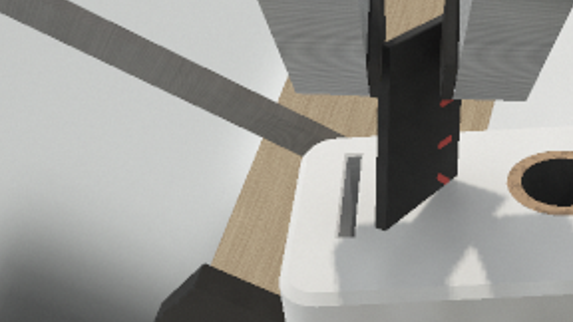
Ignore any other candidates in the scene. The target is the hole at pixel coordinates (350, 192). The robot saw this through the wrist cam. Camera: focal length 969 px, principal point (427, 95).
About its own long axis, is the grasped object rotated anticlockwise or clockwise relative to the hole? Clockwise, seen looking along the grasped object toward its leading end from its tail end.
Clockwise
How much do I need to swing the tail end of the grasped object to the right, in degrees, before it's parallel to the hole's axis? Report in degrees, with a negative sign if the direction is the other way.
-6.2
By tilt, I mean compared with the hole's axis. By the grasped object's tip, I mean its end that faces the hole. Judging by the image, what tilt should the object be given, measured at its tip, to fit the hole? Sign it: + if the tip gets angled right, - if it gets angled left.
6.2°
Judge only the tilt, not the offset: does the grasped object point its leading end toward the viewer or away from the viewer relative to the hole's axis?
Toward
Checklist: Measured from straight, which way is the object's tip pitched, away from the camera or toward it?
The tip is pitched 7.7° toward the camera.
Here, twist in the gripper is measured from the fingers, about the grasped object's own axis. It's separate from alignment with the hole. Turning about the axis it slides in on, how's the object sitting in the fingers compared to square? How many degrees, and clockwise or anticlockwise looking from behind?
30.7 degrees clockwise
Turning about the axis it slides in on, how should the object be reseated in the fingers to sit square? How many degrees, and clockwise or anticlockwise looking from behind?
30.7 degrees anticlockwise
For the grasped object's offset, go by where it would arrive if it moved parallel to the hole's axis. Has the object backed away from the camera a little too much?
No
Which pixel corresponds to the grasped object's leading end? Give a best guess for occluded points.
(418, 201)
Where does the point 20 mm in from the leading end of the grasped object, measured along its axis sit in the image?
(422, 94)
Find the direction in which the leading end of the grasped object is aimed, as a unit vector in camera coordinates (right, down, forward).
[-0.04, 0.92, 0.38]
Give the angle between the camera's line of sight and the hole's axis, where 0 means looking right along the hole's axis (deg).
54.2
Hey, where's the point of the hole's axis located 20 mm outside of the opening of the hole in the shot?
(338, 98)
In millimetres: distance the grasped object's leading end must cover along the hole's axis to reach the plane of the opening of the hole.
3 mm
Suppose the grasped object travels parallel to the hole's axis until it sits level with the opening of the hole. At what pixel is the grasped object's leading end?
(419, 213)
